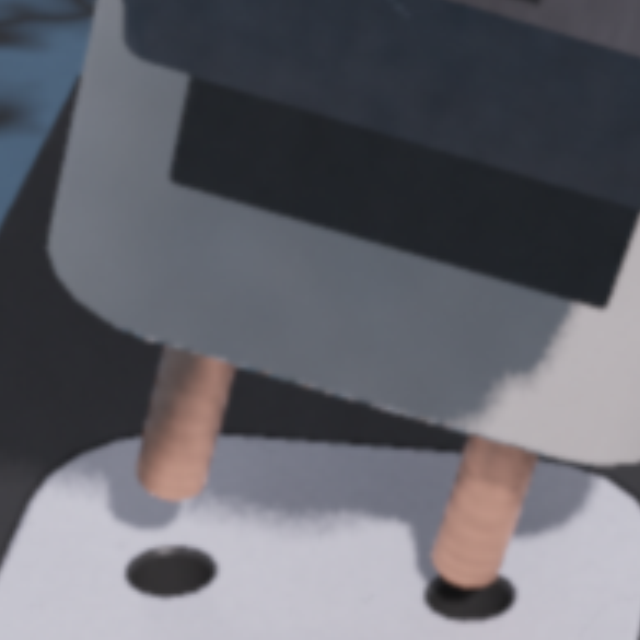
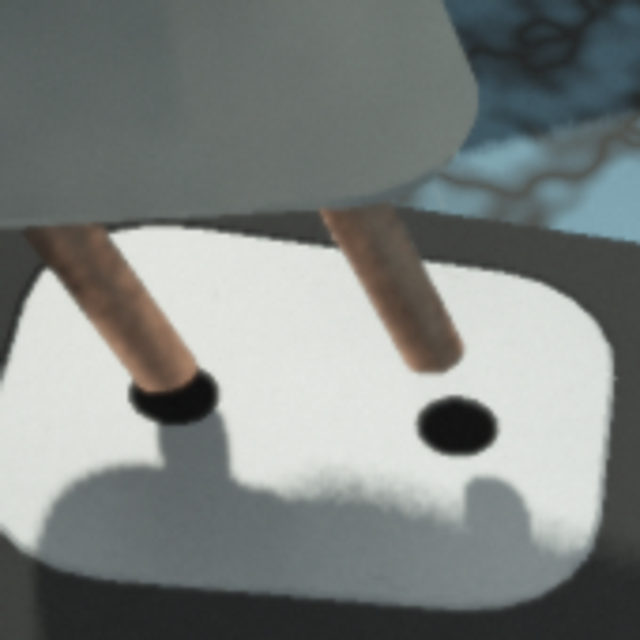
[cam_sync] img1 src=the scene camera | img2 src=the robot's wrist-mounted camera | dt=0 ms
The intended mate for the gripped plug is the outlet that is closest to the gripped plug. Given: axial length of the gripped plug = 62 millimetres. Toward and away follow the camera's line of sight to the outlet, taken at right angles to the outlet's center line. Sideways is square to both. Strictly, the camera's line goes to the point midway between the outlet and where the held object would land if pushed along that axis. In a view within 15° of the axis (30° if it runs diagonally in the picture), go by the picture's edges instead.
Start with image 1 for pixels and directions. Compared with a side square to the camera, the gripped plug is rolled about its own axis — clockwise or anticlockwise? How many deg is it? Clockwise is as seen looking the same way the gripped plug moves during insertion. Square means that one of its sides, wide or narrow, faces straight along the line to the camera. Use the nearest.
0°
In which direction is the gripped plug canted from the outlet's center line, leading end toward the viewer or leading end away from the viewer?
away
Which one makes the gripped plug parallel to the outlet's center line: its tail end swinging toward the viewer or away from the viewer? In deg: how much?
11° away
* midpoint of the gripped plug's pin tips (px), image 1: [317, 523]
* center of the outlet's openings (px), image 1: [320, 583]
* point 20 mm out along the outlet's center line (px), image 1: [309, 309]
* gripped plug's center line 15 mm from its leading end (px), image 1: [368, 347]
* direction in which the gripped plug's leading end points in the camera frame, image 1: [-0.27, 0.71, 0.65]
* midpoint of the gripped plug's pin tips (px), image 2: [304, 368]
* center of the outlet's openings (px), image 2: [319, 410]
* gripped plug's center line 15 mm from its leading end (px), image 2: [183, 176]
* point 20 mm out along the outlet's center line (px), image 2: [240, 194]
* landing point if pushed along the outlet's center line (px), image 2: [320, 410]
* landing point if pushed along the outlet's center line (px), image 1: [319, 583]
